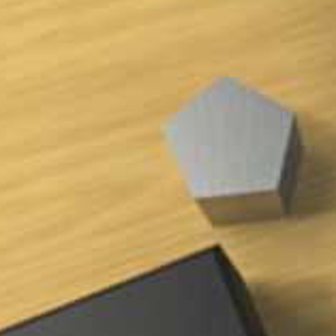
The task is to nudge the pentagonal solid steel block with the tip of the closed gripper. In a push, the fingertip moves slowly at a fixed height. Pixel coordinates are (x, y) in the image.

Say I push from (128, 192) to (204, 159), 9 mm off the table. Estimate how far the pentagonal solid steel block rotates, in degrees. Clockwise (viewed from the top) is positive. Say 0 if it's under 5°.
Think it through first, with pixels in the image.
In the image, it goes mostly right.
The center of mass is at (238, 157). Projected to the push's height, it's at (241, 165).
The push's line passes above the center of mass.
Pushing right, above the center of mass, turns it clockwise.
Answer: 6
